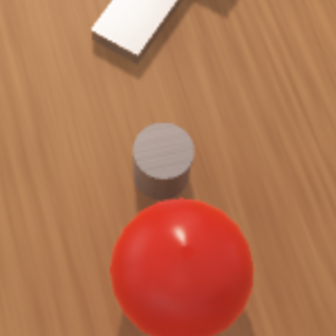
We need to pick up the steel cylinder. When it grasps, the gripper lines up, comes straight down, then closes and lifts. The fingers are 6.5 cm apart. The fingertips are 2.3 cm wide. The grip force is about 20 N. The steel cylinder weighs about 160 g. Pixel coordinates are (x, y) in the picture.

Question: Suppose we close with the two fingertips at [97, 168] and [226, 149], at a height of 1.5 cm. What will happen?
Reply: It's held firmly, and lifts cleanly.
